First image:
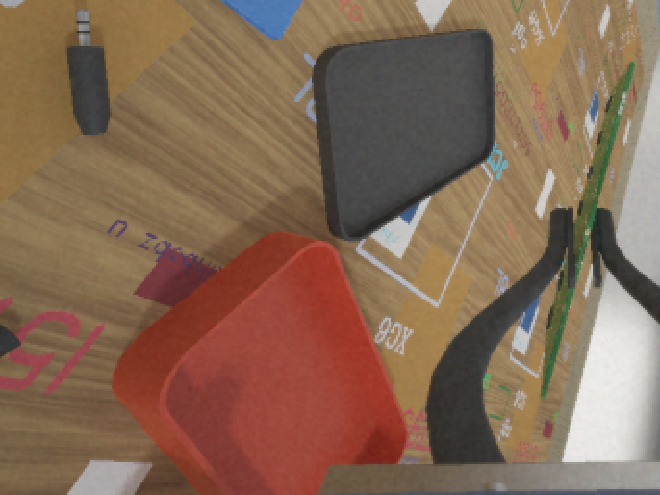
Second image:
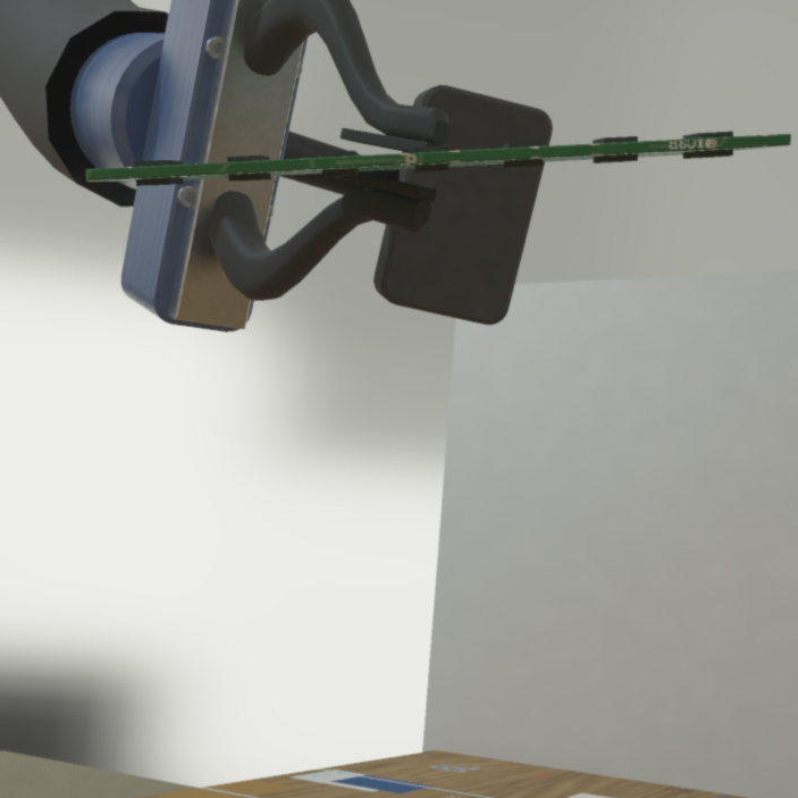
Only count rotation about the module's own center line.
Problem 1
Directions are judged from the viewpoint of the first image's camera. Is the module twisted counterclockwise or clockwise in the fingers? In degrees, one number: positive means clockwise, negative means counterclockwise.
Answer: 15
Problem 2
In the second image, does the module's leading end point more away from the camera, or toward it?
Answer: toward
